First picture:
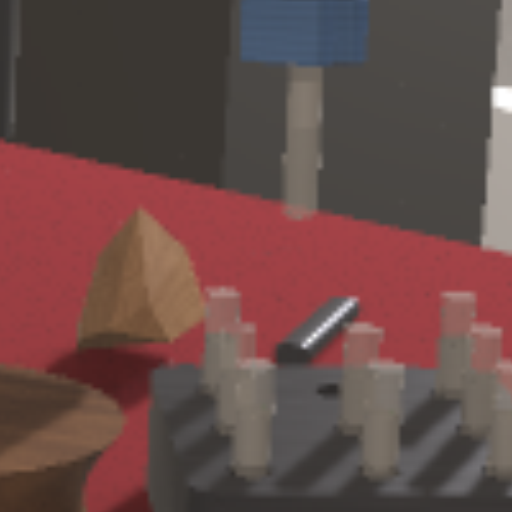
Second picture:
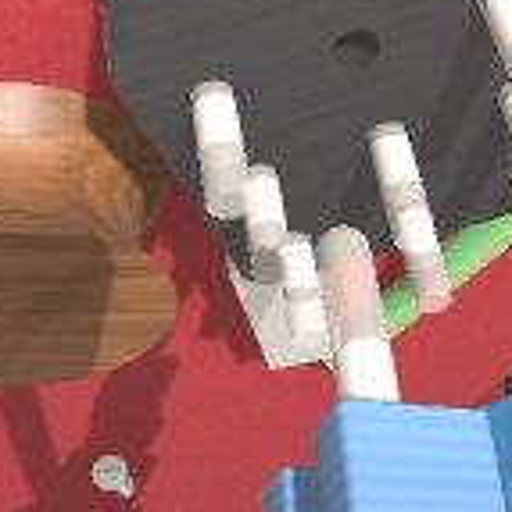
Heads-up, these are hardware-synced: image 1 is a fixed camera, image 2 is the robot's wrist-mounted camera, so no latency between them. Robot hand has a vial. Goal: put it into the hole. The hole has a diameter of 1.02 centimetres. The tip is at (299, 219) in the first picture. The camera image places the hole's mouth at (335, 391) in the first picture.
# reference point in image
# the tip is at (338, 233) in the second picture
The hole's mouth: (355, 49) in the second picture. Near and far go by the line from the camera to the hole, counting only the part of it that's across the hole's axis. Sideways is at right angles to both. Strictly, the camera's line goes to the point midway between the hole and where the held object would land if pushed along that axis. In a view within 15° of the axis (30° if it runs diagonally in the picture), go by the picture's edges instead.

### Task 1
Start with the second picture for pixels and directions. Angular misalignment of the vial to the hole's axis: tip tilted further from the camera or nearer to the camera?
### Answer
Further
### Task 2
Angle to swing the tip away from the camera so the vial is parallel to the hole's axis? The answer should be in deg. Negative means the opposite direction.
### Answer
-7
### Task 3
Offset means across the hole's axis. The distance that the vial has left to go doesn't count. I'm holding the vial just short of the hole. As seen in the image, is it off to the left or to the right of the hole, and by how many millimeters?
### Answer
To the left, 10.8 mm
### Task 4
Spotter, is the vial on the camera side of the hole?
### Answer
Yes
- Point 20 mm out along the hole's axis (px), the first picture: (341, 312)
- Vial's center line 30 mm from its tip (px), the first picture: (305, 95)
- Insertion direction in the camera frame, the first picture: [-0.04, 0.96, 0.28]
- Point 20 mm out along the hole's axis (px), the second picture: (381, 134)
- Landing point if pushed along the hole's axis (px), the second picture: (292, 41)
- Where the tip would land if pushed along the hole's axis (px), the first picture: (289, 381)
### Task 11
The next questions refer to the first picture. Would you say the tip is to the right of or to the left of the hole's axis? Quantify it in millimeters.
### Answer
Left, 11.5 mm
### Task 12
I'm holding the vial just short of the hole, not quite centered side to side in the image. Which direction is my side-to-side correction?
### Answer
Rightward.
